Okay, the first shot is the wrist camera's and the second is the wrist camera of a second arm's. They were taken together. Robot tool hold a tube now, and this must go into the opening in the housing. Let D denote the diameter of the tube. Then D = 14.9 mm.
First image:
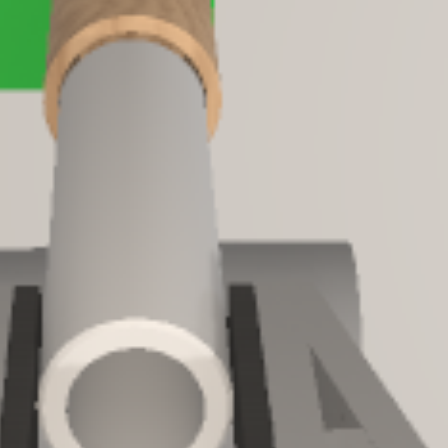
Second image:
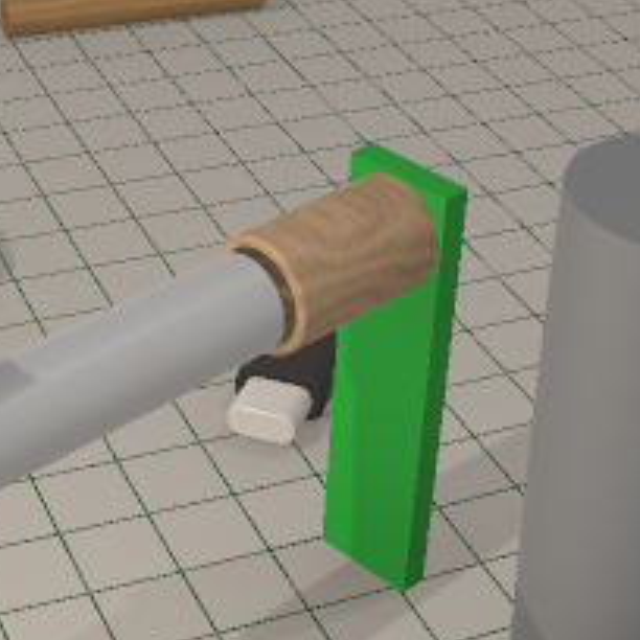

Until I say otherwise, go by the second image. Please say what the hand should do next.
It's lined up and straight, so slide it straight in.
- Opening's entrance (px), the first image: [132, 102]
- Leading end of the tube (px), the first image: [132, 110]
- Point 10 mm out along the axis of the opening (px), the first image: [133, 140]
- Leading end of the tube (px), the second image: [246, 302]
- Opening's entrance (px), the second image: [258, 297]
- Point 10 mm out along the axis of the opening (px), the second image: [205, 322]
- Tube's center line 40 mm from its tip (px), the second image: [20, 413]
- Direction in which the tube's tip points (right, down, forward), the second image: [0.69, -0.31, 0.65]
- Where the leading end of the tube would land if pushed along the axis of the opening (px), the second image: [257, 297]
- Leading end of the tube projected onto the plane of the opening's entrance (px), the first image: [132, 102]

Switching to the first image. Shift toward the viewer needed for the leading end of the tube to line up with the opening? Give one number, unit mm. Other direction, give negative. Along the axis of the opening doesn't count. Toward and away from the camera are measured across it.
0.0
